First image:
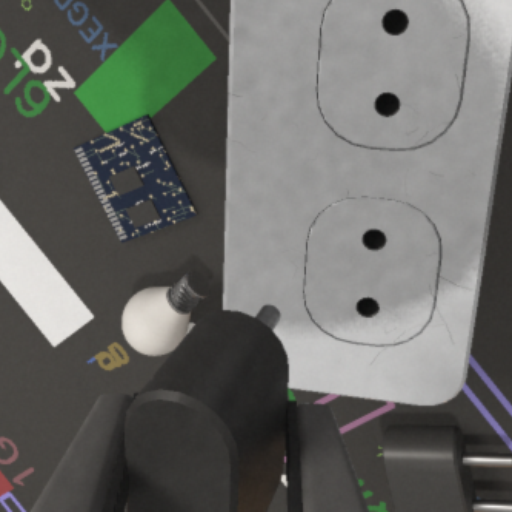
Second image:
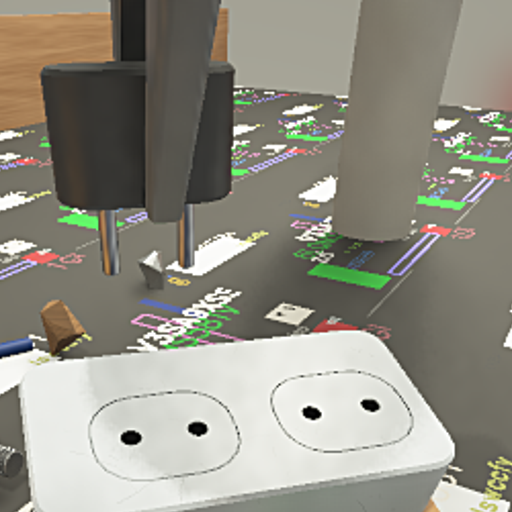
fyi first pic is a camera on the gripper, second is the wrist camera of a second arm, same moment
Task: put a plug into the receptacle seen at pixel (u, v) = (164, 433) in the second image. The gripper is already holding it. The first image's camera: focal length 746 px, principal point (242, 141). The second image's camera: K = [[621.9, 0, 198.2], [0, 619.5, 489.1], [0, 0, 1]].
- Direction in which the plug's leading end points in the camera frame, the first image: [0.37, -0.31, 0.88]
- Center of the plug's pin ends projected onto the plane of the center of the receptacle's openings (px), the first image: (289, 266)
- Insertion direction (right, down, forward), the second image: [-0.06, 0.64, 0.77]
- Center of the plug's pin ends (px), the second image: (149, 270)
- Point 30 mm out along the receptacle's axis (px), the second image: (167, 345)
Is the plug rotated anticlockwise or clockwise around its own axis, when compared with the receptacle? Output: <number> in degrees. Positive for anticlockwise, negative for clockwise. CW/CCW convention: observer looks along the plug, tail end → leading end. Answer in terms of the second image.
0
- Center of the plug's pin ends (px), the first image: (269, 352)
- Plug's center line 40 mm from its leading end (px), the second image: (139, 81)
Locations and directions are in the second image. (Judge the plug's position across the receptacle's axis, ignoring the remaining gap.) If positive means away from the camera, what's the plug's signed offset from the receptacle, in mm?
+20 mm
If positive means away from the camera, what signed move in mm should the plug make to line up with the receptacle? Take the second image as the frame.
-20 mm
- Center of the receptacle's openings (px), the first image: (370, 274)
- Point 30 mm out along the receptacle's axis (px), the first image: (369, 342)
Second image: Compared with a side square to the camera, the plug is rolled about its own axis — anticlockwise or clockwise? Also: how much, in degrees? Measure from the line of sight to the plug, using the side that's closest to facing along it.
Anticlockwise, 10 deg
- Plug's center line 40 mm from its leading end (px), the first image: (185, 491)
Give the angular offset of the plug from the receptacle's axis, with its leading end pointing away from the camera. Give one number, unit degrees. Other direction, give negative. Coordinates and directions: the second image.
-11
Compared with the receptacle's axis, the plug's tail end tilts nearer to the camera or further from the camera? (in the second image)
Further
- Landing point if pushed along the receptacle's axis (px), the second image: (149, 385)
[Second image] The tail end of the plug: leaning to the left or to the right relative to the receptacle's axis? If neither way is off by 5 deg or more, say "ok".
ok
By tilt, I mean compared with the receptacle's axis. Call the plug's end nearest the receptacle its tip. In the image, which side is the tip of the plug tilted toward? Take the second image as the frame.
Right
